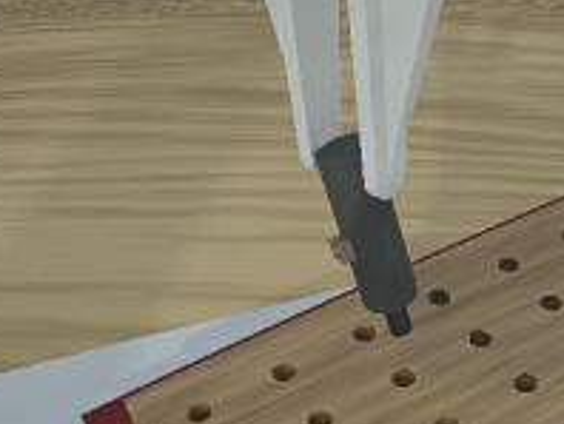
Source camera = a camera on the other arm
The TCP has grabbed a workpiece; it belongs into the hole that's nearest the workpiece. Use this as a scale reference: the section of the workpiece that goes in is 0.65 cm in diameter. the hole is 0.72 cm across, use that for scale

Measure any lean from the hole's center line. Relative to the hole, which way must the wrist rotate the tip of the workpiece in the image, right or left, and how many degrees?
Left, 13 degrees
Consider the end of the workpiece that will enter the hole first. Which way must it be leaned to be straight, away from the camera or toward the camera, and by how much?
Away from the camera, 11°
